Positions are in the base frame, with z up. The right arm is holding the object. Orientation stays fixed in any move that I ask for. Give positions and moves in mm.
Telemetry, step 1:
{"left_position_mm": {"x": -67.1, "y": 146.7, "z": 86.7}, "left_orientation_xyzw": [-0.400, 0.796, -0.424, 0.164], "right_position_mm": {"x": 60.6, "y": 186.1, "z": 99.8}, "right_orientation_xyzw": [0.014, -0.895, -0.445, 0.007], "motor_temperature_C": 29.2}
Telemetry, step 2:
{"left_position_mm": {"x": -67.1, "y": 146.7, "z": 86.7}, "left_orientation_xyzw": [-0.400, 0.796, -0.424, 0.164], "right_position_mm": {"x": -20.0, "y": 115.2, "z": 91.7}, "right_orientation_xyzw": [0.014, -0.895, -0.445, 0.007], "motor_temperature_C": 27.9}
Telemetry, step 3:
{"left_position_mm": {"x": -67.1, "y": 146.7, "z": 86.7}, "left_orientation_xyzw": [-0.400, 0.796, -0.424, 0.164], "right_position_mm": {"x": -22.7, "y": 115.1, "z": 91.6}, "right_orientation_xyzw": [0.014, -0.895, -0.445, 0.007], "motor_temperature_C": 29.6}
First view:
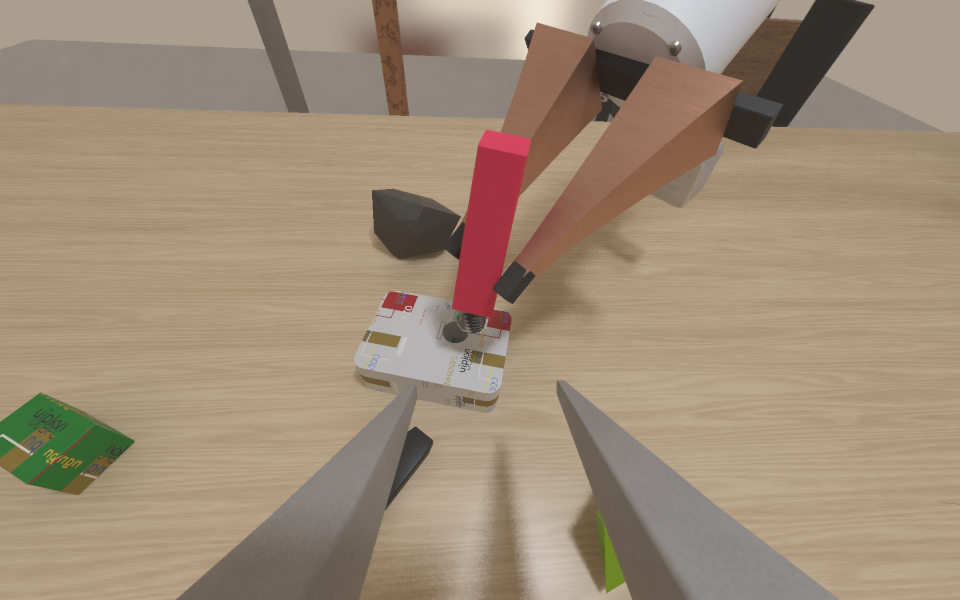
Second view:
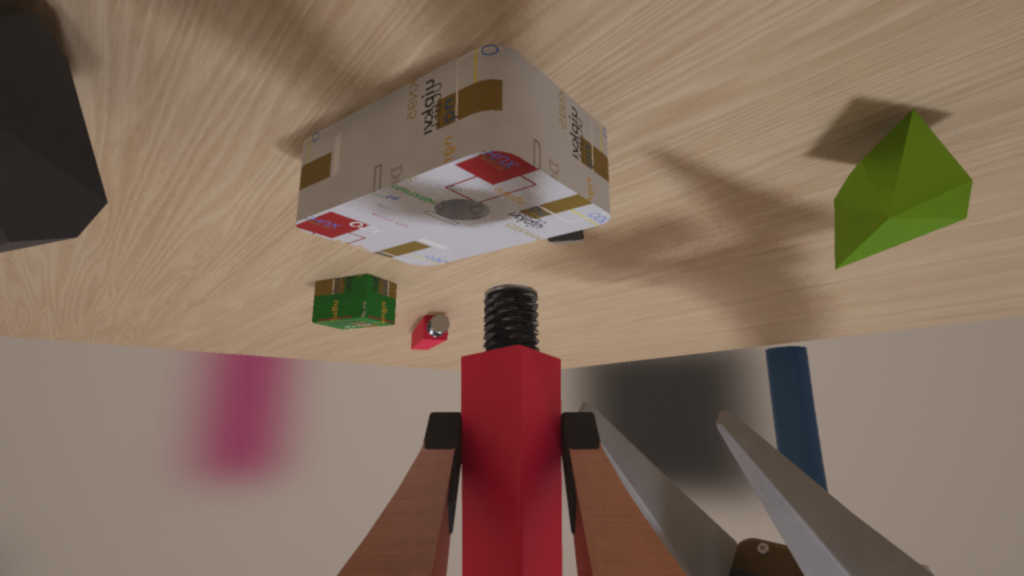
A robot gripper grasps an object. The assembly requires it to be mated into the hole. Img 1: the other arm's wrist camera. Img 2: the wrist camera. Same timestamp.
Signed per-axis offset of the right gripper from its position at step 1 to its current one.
{"x": -83.3, "y": -71.0, "z": -8.2}
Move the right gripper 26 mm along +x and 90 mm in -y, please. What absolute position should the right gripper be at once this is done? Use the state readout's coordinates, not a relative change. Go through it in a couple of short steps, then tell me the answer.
Now at {"x": -22.7, "y": 115.1, "z": 91.6}
Move by {"x": 26.0, "y": -90.0, "z": 0.0}
x: -22.7 + 26.0 = 3.3
y: 115.1 - 90.0 = 25.1
z: 91.6 + 0.0 = 91.6
Answer: {"x": 3.3, "y": 25.1, "z": 91.6}
